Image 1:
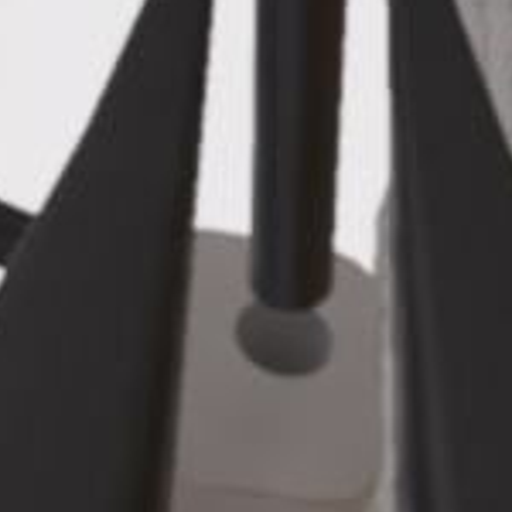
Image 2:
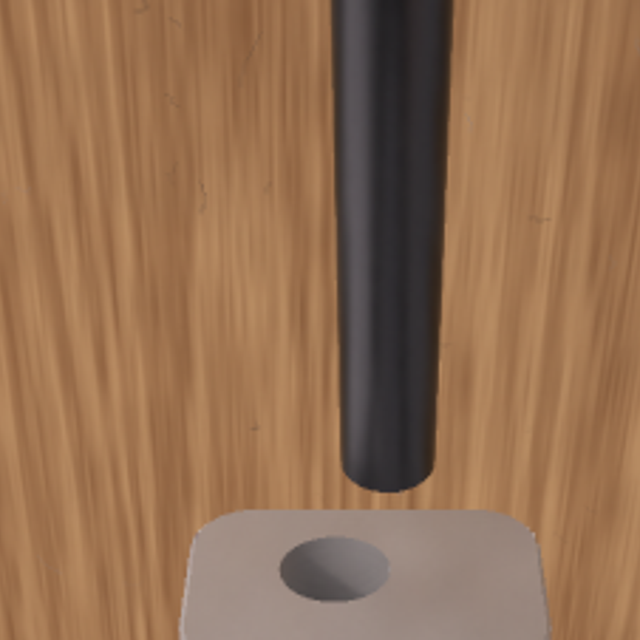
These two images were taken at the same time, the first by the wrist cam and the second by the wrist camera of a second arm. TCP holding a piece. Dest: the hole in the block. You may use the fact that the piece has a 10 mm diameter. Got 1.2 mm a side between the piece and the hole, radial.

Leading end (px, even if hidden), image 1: [290, 288]
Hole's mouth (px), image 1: [284, 336]
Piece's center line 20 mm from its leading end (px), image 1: [295, 159]
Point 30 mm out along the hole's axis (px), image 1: [339, 159]
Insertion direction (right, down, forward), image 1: [-0.21, 0.80, 0.55]
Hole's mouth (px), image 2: [335, 568]
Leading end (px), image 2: [387, 468]
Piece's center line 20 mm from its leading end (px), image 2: [389, 313]
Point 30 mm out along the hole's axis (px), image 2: [331, 323]
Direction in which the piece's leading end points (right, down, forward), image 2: [0.00, 0.61, 0.79]
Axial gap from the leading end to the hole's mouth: 14 mm
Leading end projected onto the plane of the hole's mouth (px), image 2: [386, 579]
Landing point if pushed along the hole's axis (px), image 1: [265, 370]
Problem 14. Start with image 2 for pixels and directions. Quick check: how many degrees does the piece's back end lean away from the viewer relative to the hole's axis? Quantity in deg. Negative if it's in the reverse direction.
-10.7
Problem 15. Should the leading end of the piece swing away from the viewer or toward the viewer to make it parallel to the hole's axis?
Toward
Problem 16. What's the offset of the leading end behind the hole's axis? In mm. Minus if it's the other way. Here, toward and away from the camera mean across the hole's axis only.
-2
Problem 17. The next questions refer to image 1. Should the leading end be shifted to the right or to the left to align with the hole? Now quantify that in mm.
Right, 1 mm
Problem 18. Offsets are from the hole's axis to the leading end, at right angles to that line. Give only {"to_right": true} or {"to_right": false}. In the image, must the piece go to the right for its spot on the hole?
{"to_right": true}
